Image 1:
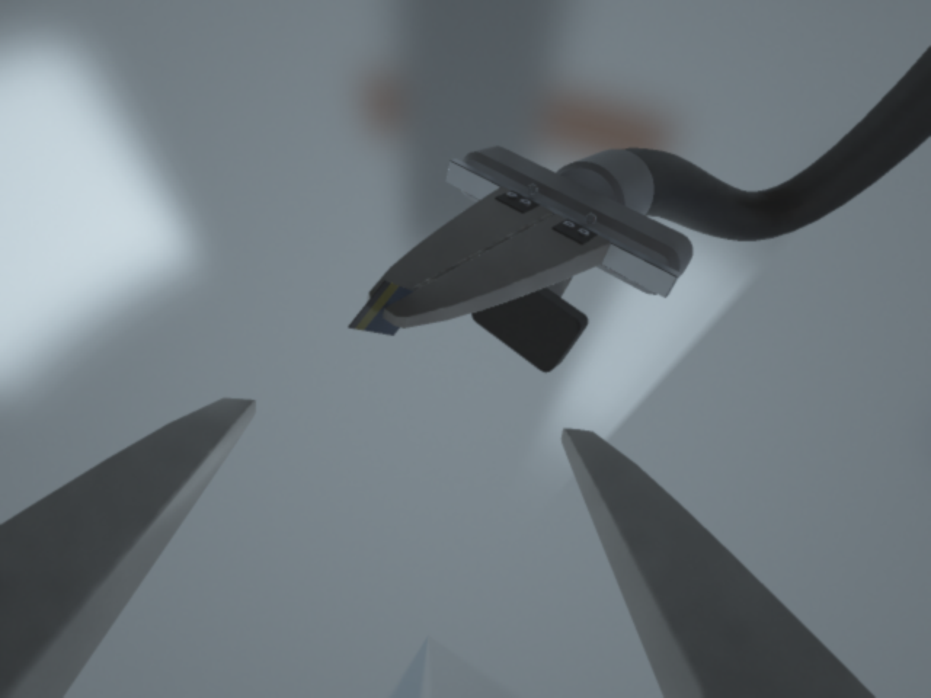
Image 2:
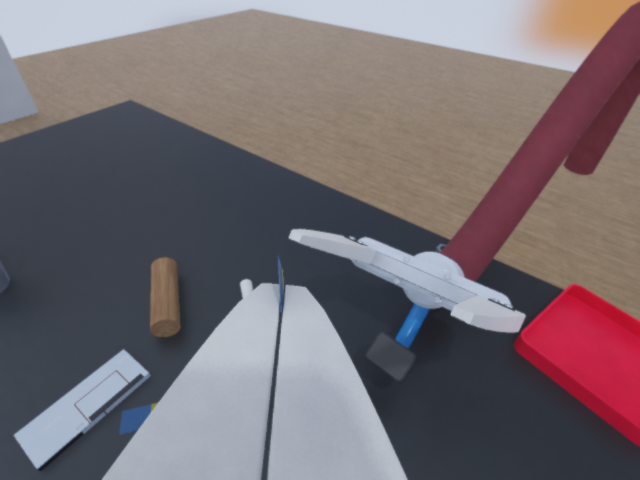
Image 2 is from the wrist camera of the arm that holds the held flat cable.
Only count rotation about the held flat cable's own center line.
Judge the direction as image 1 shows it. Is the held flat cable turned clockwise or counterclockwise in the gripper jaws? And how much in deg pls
Clockwise, 9°
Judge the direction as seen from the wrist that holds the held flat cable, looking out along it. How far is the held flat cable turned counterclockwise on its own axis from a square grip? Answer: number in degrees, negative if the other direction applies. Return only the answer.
9
